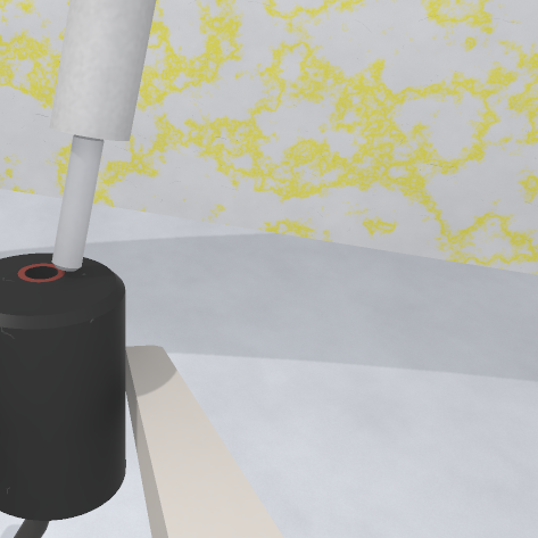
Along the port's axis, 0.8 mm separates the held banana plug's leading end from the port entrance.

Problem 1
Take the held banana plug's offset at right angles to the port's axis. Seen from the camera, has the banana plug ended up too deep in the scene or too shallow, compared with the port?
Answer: Too shallow
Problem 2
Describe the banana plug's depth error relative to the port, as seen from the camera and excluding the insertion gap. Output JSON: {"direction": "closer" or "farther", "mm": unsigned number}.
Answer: {"direction": "closer", "mm": 0.7}
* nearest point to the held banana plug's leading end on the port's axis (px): (41, 267)
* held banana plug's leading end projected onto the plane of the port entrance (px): (66, 273)
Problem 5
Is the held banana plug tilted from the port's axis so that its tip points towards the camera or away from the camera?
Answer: towards
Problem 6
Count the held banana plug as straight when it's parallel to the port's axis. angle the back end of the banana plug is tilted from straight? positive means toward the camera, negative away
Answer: -6.1°
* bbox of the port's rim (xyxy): [24, 266, 58, 279]
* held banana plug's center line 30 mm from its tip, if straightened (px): (57, 33)
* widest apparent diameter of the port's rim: 34 px
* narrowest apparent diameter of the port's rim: 13 px
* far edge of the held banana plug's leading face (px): (65, 265)
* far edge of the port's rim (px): (41, 266)
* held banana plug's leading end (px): (65, 268)
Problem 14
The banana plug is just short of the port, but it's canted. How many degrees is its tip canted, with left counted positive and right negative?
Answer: +11.6°
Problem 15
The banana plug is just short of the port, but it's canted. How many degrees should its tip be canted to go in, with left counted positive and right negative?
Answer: -11.6°
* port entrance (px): (41, 272)
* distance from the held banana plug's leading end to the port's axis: 3.4 mm
